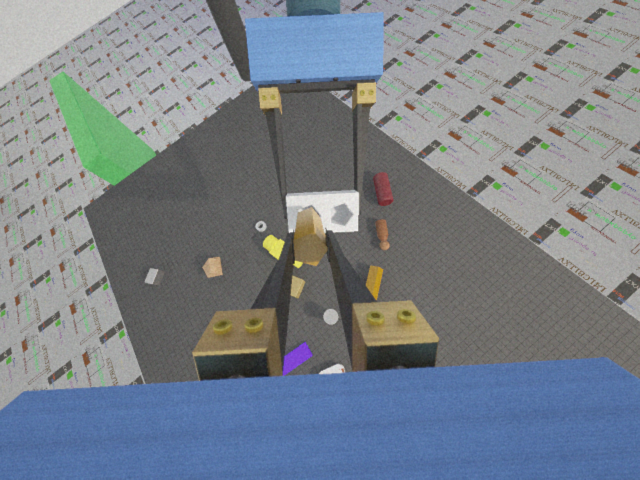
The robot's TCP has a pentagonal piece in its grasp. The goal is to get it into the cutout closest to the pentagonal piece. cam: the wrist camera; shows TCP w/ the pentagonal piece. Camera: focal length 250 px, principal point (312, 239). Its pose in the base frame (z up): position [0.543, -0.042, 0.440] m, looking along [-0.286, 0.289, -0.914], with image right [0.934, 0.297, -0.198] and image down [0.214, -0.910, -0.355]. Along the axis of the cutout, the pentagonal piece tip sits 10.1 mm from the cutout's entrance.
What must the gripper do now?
It's lined up and straight, so push it straight in.
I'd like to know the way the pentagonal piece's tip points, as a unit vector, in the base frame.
[-0.36, 0.55, -0.75]
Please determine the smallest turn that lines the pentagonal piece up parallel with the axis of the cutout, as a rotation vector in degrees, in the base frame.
[0, 0, 0]
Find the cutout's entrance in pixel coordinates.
(308, 216)
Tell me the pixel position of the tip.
(308, 219)
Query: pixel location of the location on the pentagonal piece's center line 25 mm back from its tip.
(308, 226)
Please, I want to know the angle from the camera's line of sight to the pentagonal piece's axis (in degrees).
13.4
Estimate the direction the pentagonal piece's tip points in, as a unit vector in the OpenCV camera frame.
[-0.02, -0.31, 0.95]
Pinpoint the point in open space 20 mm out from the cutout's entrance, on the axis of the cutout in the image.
(308, 221)
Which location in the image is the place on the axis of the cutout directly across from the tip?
(308, 219)
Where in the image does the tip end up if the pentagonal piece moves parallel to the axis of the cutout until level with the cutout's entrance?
(308, 216)
